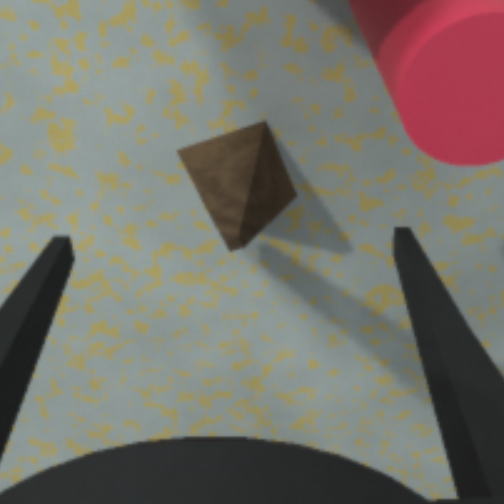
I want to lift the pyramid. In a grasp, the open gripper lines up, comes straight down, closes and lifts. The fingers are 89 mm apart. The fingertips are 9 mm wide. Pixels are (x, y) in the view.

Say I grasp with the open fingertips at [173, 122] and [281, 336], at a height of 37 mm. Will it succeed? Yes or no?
Yes
